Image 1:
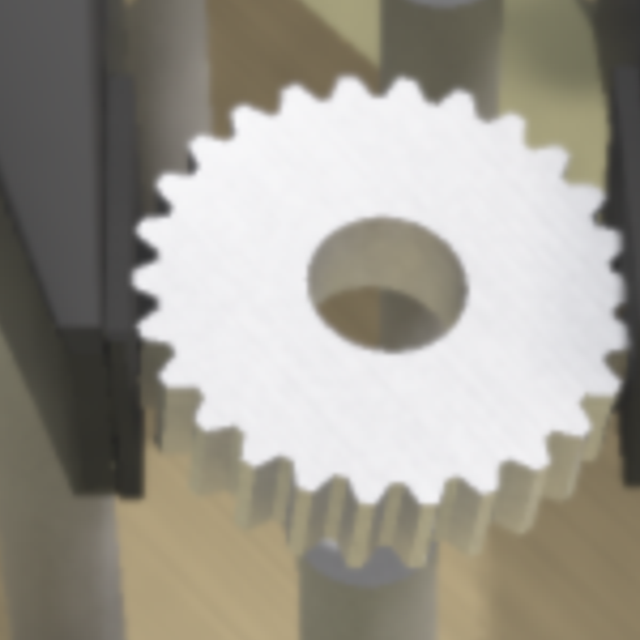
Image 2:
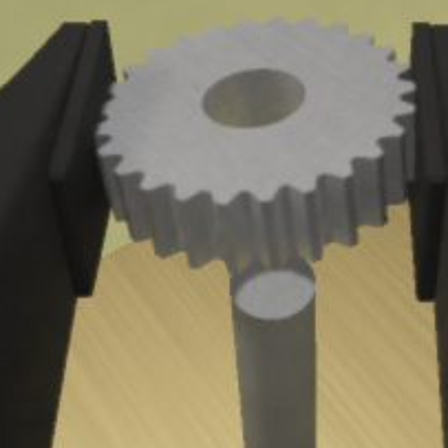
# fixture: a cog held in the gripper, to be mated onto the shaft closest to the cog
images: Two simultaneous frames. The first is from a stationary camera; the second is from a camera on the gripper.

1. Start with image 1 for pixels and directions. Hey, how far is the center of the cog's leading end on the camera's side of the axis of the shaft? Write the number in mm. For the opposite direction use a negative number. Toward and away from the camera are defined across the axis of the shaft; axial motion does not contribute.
1

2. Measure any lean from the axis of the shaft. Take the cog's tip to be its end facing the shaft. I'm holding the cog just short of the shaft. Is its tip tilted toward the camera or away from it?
Away from the camera.

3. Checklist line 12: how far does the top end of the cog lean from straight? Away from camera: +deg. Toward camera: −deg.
-9.2°

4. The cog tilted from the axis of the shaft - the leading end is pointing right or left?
left

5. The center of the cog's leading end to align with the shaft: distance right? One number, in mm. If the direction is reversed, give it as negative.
0
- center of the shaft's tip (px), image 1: (367, 530)
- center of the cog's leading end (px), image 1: (375, 352)
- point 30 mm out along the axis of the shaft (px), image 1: (368, 199)
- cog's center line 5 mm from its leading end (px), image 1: (383, 307)
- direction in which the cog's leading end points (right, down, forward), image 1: [-0.13, 0.48, 0.87]
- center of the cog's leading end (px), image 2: (263, 162)
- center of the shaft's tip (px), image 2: (272, 282)
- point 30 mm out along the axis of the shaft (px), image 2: (262, 68)
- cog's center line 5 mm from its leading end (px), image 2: (256, 119)
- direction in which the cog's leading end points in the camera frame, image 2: [0.10, 0.85, 0.51]
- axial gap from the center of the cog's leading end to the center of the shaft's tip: 17 mm
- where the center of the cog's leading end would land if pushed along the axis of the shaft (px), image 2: (268, 277)
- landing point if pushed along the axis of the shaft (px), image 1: (374, 536)

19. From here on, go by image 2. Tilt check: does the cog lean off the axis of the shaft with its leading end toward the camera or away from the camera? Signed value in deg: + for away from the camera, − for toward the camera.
-9.8

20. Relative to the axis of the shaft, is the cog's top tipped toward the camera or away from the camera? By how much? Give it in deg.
away, 9.8°
